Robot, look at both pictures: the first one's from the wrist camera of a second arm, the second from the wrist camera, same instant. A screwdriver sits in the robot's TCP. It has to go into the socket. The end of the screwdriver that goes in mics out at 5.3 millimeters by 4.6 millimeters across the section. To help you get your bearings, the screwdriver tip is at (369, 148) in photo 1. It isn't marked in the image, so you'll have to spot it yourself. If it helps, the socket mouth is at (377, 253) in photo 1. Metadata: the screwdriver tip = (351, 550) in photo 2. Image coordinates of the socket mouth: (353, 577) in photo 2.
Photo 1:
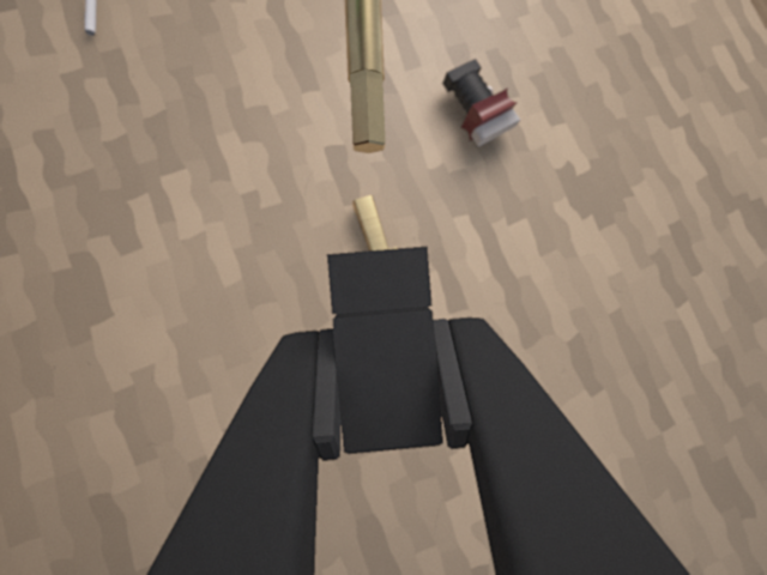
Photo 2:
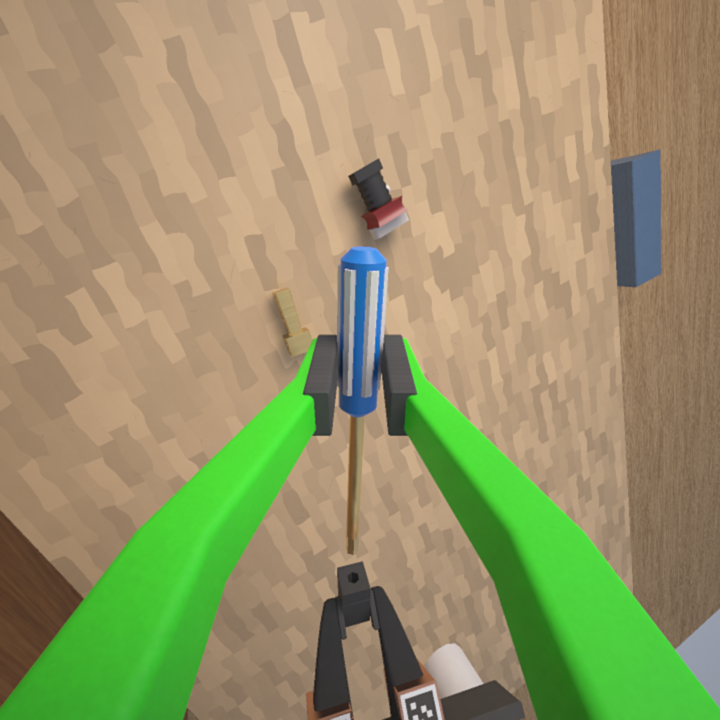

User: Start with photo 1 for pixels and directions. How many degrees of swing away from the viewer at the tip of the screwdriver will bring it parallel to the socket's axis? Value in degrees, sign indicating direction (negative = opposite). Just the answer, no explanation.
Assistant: +1
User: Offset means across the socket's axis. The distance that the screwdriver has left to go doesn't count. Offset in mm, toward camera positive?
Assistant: -2.4 mm
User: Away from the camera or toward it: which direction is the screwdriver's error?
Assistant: Away from the camera.
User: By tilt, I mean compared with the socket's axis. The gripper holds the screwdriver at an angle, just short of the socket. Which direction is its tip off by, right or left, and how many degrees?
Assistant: Left, 2 degrees
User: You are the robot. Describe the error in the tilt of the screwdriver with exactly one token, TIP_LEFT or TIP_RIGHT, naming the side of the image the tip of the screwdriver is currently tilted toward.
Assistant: TIP_LEFT
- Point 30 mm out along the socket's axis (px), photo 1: (359, 35)
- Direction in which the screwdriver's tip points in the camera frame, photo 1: [0.04, 1.00, 0.00]
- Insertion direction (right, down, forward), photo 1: [0.08, 1.00, 0.01]
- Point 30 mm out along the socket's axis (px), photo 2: (352, 531)
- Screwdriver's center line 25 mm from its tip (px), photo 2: (353, 507)
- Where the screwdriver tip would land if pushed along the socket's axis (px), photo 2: (352, 572)
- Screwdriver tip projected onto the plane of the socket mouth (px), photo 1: (377, 254)
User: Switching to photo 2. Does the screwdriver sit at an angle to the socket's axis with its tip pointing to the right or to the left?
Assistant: Left
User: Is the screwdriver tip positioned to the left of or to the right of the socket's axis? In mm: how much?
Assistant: Left, 0.5 mm
